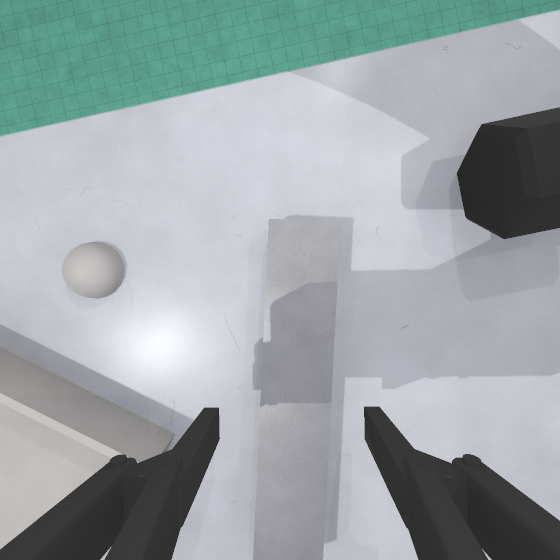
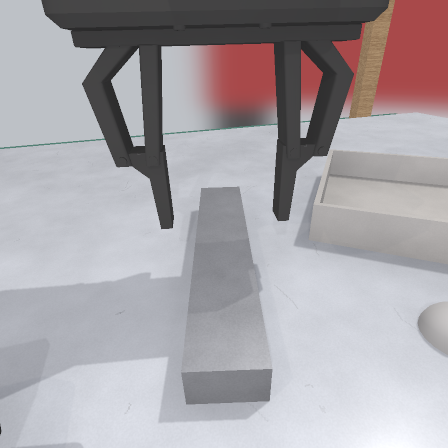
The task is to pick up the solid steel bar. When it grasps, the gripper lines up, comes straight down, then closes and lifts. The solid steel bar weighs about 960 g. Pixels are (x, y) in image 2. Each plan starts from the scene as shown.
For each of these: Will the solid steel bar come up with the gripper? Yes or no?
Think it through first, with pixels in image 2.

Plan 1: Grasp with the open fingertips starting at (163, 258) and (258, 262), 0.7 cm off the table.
Way in: clear.
The fingers overlap it by 1.4 cm from their tips.
Width at the pads: 3.4 cm
Once gripped, the pads press on it about 5° from head-on.
Weight: about 960 g
Center of mass: (222, 254), 0.2 cm horizontally from the middle of where it's gripped
The pads can hold that.
Answer: Yes

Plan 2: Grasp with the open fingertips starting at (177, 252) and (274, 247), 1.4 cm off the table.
Way in: clear.
The fingers overlap it by 0.7 cm from their tips.
Width at the pads: 3.3 cm
Once gripped, the pads press on it head-on.
Weight: about 960 g
Center of mass: (222, 254), 0.0 cm horizontally from the middle of where it's gripped
The pads can hold that.
Answer: Yes
